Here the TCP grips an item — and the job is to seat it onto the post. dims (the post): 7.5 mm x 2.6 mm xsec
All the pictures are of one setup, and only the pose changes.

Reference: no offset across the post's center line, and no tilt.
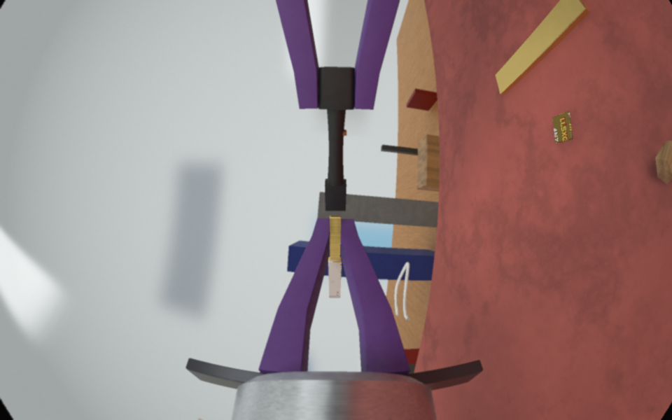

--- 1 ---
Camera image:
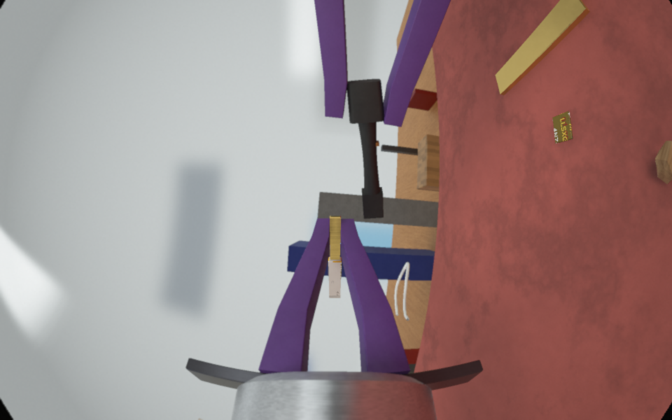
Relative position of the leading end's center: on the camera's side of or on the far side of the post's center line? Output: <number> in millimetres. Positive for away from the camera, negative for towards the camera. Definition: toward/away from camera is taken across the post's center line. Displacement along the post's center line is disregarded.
2.6
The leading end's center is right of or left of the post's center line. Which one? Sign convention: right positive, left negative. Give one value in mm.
25.2
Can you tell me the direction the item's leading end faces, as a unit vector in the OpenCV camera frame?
[0.13, 0.81, 0.58]
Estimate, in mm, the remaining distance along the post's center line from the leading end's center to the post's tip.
1.6 mm

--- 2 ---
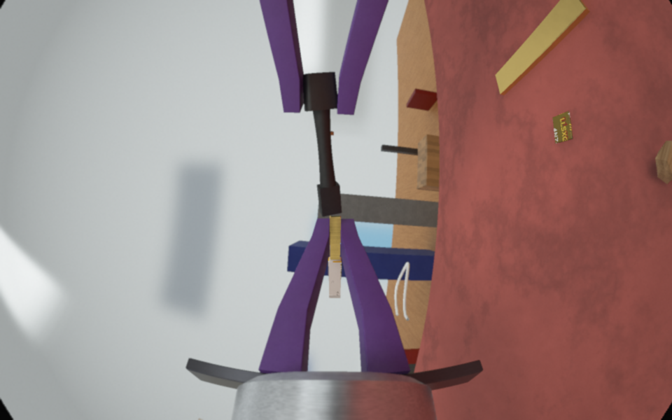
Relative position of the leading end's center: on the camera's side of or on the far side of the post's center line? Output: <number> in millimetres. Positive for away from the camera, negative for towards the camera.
-1.9
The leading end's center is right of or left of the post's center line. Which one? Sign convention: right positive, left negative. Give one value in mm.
-3.1
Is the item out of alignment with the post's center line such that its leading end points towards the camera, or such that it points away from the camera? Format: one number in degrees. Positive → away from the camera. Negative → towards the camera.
-11
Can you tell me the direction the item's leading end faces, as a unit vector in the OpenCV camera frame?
[0.07, 0.91, 0.41]
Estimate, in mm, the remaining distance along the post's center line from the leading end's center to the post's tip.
4.8 mm

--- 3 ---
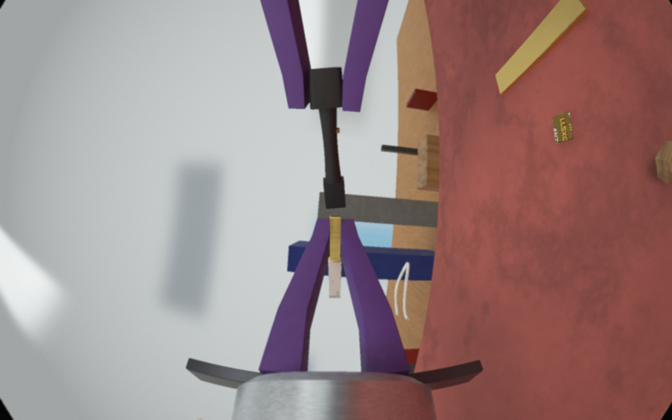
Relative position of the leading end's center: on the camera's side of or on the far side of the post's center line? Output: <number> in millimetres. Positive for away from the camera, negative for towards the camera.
3.3
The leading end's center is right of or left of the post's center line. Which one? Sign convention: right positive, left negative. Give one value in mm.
0.0
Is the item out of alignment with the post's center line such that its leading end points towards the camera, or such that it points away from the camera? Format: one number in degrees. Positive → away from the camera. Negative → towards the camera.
-1
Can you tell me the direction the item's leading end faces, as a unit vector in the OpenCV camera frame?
[0.06, 0.82, 0.57]
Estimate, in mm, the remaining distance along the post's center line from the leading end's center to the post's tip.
7.0 mm

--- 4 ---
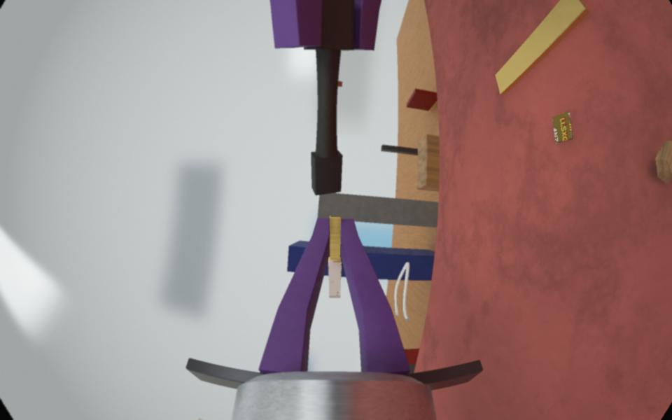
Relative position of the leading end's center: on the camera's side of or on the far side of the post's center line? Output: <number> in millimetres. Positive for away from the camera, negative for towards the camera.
-25.8
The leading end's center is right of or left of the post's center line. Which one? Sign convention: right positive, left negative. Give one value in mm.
-5.1
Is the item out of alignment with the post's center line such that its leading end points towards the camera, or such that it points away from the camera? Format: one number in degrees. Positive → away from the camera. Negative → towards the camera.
-1
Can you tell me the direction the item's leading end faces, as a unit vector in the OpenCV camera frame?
[-0.03, 0.83, 0.56]
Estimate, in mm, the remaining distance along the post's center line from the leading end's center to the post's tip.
37.4 mm

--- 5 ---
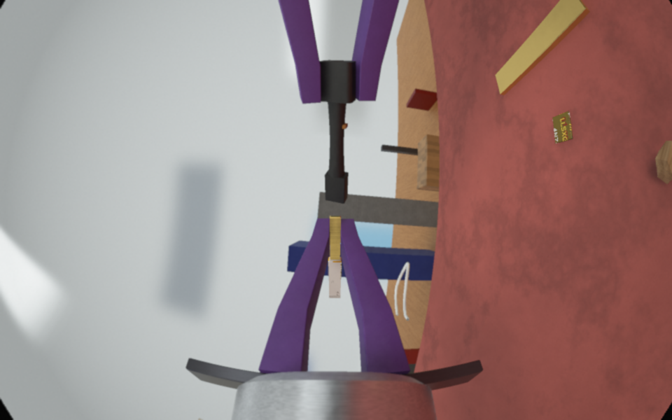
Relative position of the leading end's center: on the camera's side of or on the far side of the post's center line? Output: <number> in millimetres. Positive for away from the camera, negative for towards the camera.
5.2
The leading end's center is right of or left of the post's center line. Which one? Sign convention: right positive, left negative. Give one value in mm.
0.6
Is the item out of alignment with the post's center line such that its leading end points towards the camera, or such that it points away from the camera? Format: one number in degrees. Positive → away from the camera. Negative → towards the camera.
2
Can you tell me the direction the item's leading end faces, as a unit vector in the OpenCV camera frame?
[-0.01, 0.79, 0.61]
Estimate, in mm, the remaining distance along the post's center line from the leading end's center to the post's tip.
10.7 mm

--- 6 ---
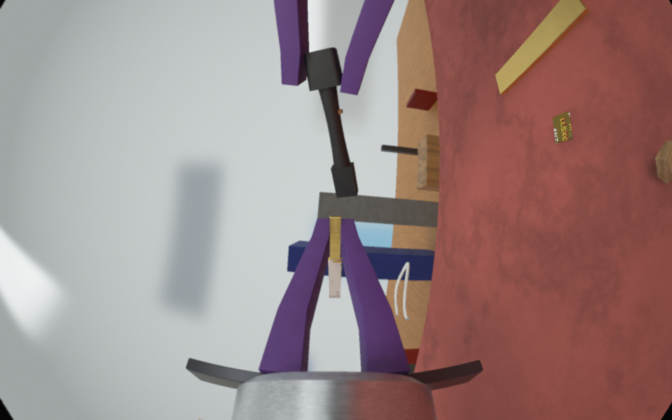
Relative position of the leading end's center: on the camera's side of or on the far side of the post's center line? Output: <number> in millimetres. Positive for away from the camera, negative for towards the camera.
-0.3
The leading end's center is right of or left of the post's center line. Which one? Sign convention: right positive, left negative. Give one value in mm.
7.5
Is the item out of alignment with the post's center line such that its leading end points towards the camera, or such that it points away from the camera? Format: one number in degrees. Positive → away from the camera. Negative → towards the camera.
-8
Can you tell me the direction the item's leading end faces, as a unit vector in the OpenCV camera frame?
[0.18, 0.88, 0.45]
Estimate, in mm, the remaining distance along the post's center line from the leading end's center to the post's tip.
18.3 mm

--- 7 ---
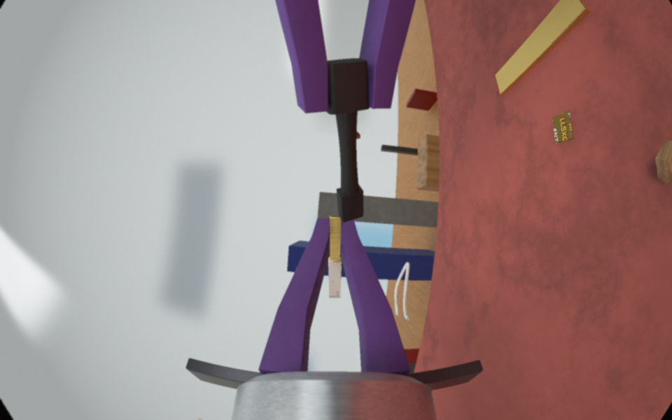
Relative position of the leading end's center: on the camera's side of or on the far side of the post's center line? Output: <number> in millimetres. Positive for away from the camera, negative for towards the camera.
-14.0
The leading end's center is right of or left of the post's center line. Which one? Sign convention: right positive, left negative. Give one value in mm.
9.6
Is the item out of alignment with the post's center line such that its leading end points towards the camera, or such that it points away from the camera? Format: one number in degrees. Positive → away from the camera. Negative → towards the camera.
6
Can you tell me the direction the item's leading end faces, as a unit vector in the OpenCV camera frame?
[0.06, 0.75, 0.66]
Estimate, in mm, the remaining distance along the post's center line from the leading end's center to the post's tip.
12.4 mm
